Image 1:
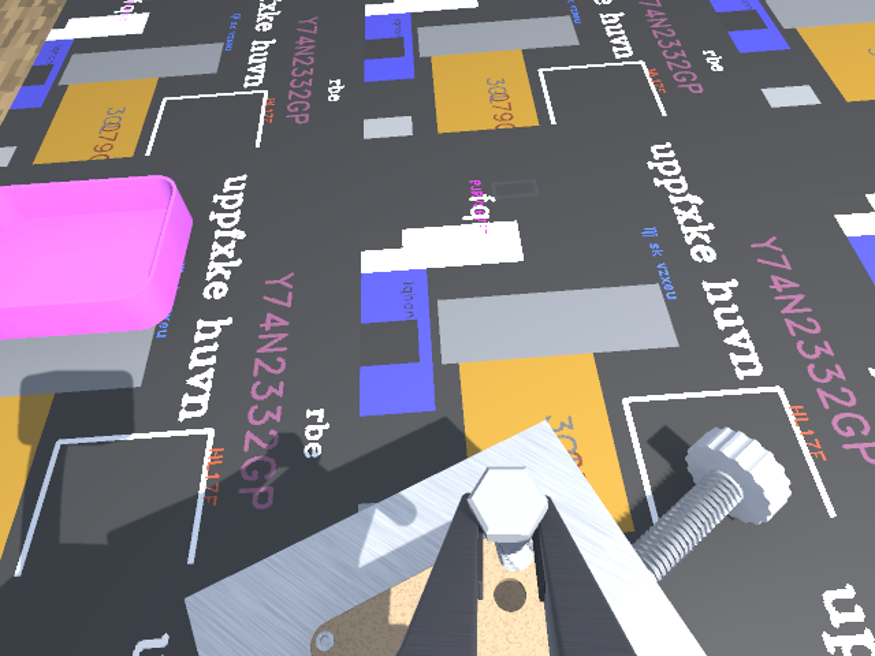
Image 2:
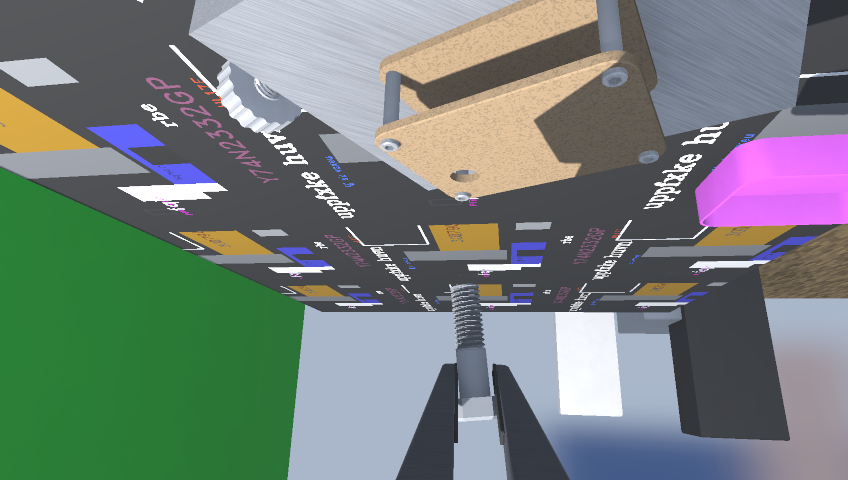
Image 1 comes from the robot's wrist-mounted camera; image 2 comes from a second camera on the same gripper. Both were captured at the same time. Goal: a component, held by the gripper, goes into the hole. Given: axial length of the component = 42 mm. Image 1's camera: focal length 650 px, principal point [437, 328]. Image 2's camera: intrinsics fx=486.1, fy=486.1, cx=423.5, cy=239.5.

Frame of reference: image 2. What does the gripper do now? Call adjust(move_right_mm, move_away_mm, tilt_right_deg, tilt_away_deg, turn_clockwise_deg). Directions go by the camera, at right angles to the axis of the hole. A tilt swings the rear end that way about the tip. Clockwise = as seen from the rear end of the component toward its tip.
adjust(-0.1, -1.4, -6, 0, 0)
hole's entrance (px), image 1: [510, 594]
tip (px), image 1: [515, 553]
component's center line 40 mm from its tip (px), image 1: [507, 501]
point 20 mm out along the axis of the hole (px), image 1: [512, 578]
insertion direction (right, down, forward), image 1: [0.05, 0.58, 0.81]
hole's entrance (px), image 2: [464, 176]
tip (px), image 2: [464, 286]
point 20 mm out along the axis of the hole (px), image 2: [464, 229]
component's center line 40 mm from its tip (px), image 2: [476, 412]
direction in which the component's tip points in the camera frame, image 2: [-0.07, -0.95, 0.31]
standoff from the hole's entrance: 40 mm
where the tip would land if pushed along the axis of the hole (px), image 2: [465, 177]
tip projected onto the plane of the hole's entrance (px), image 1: [509, 590]

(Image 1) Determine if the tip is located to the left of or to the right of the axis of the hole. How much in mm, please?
0 mm

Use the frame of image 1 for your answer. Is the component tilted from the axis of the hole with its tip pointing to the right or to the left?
right

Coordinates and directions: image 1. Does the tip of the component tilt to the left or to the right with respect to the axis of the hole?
right
